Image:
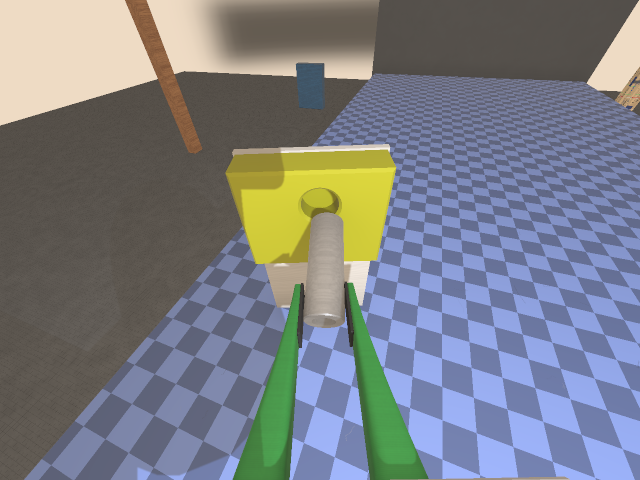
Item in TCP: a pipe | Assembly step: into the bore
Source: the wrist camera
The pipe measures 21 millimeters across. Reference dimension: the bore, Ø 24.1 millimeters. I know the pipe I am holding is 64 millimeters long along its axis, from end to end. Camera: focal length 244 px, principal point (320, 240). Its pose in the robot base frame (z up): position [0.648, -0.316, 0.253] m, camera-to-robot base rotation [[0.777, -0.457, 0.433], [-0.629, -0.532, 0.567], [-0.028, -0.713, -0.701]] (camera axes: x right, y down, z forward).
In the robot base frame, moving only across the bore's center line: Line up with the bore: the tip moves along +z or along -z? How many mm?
+z, 12.2 mm
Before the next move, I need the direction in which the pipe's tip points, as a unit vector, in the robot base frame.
[0.66, 0.74, 0.16]
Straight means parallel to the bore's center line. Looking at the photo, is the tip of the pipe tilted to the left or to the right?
To the right.
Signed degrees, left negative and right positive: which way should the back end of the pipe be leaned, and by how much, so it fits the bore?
+4°
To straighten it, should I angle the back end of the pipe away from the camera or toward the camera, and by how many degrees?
Toward the camera, 9 degrees
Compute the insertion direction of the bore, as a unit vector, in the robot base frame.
[0.62, 0.79, 0.00]
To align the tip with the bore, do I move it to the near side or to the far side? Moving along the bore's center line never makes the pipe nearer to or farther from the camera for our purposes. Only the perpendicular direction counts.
near side
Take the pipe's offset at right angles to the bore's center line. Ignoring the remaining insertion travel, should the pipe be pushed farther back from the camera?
No.
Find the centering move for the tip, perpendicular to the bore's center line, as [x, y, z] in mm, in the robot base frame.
[-3.4, 2.7, 12.2]
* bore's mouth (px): (320, 206)
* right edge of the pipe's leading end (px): (343, 223)
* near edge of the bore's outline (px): (319, 190)
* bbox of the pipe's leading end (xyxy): [311, 212, 343, 233]
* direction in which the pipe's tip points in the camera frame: [0.04, -0.81, 0.59]
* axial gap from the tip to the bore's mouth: 2.0 mm
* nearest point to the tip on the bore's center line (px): (320, 208)
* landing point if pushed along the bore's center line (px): (327, 221)
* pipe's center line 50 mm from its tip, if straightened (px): (330, 287)
